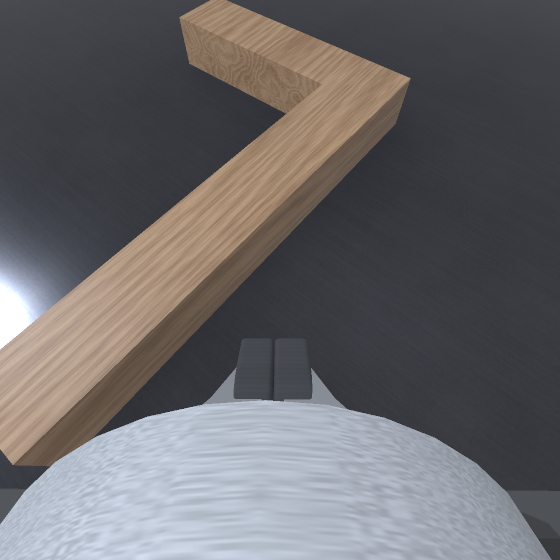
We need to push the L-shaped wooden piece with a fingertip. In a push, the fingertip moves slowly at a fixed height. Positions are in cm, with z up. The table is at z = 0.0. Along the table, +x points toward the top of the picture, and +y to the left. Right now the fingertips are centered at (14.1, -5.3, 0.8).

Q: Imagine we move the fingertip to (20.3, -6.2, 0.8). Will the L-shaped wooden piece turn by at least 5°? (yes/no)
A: no

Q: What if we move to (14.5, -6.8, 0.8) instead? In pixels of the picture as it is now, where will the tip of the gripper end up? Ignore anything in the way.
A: (334, 346)
